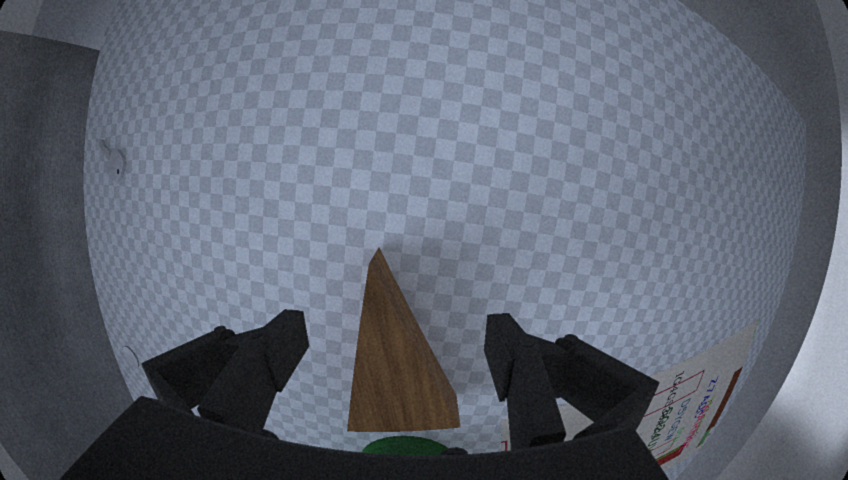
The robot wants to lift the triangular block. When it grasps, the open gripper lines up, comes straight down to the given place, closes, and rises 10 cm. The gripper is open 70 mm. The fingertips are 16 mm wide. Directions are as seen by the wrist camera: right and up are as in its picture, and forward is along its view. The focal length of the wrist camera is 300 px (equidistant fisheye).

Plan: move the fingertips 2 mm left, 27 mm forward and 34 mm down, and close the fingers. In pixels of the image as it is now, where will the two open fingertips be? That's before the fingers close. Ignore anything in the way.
(328, 376) and (467, 380)

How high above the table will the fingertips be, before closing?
22 mm

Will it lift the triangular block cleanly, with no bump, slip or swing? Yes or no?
Yes

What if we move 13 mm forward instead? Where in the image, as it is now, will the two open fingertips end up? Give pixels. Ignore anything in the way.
(317, 320) and (479, 323)

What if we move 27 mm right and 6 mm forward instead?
(376, 328) and (545, 324)

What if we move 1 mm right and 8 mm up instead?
(306, 308) and (487, 311)

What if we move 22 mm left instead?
(260, 324) and (426, 333)

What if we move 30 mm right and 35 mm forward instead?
(389, 311) and (527, 309)

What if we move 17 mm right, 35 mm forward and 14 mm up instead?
(364, 283) and (506, 283)

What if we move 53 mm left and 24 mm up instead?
(203, 264) and (345, 270)

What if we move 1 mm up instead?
(306, 326) and (485, 329)
